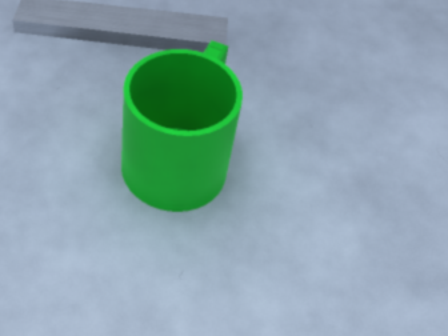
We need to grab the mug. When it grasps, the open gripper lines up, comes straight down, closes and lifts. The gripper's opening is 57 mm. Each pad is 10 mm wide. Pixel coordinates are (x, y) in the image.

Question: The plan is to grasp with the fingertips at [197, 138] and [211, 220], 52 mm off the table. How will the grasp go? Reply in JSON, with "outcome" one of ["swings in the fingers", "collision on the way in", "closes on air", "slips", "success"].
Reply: {"outcome": "success"}
